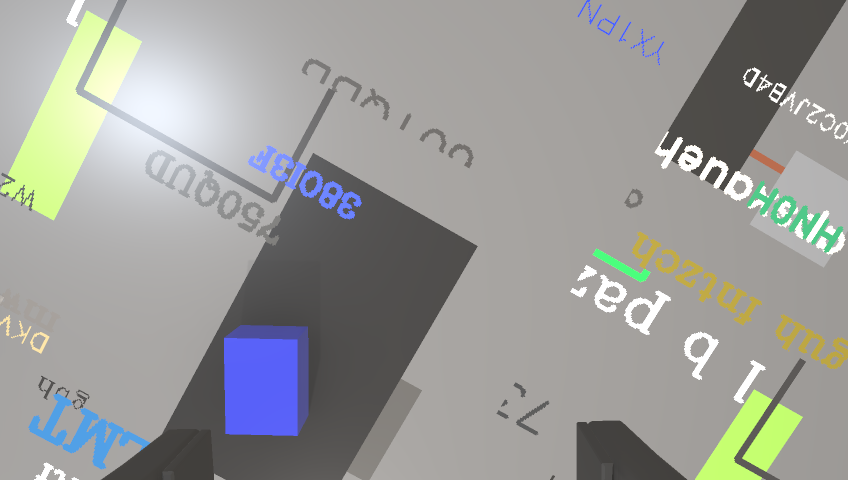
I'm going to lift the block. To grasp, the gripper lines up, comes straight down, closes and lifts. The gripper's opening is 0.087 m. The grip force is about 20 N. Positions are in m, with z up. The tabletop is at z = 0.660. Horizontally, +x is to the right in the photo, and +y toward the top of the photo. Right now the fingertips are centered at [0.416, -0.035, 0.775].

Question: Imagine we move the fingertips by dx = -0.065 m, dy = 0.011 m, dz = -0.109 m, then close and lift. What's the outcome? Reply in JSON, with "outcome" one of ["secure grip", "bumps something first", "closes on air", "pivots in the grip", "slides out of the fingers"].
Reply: {"outcome": "secure grip"}
